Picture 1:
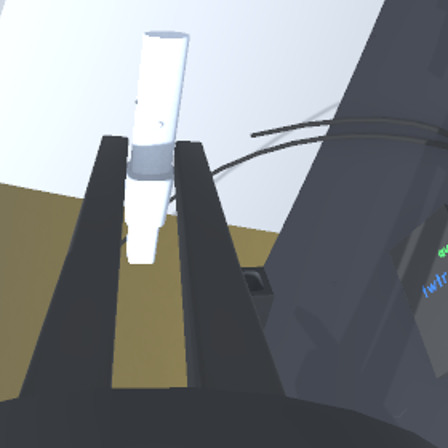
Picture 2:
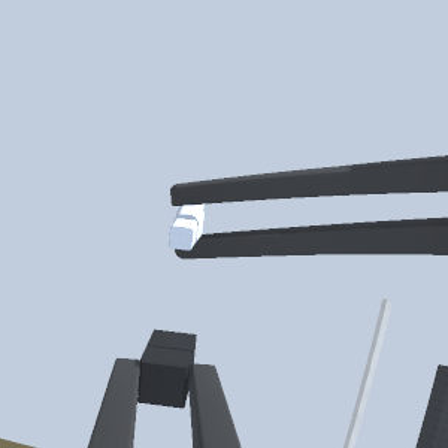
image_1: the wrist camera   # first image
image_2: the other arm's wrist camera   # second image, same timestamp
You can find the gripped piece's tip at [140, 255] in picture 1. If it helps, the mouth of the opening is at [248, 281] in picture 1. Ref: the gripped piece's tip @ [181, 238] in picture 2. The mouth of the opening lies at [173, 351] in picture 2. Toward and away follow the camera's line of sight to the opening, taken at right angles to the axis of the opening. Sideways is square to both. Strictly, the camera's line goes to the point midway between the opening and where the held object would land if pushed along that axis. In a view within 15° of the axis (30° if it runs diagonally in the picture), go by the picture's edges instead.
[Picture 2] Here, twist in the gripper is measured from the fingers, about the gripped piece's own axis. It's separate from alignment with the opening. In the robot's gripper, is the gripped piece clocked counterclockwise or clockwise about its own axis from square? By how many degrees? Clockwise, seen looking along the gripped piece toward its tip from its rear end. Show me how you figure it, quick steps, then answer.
Across its tip, its midline runs from [169, 236] to [193, 239]
Square in the fingers, that would run from [169, 238] to [193, 237]
So it's rolled about 10° counterclockwise
=> Counterclockwise, 10 deg
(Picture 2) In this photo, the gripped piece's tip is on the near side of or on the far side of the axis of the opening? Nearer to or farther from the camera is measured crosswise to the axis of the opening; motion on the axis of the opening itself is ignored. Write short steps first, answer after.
Picture 2: tip at [181, 238], opening at [173, 351]
Picture 1: tip at [140, 255], opening at [248, 281]
Let g be the gap along the axis, d the offset away from picture 2's camera, and s the offset to the right in picture 2
s ≈ -10.5 mm
In picture 2 it looks 30.6 mm out along the axis: 0.36 g - 0.93 d - 0.07 s = 30.6
In picture 1 it looks -0.8 mm out along the axis: 0.74 g + 0.45 d - 0.5 s = -0.8
Solving: g = 9.2 mm, d = -28.6 mm
=> Near side
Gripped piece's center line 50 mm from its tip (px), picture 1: [160, 84]
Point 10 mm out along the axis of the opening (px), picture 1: [255, 254]
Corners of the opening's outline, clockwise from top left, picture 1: [231, 272], [258, 271], [265, 290], [238, 291]
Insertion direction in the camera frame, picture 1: [-0.11, 0.85, 0.51]
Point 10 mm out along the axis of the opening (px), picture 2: [177, 339]
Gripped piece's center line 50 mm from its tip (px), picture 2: [195, 211]
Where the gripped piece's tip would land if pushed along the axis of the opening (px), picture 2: [177, 244]
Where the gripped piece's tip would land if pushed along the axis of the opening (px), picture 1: [136, 280]
